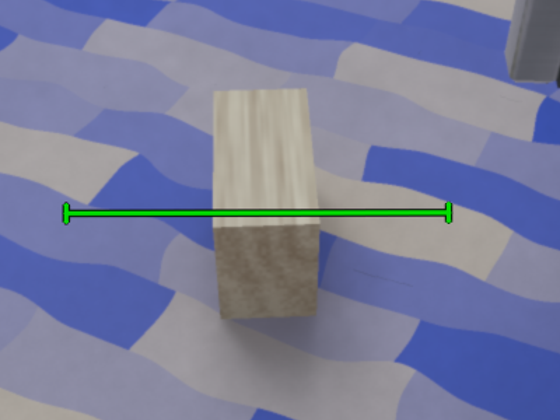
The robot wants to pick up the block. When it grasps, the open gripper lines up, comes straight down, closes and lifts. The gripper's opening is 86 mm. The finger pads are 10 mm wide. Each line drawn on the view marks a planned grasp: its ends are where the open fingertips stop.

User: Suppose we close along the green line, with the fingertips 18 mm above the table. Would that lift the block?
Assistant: Yes
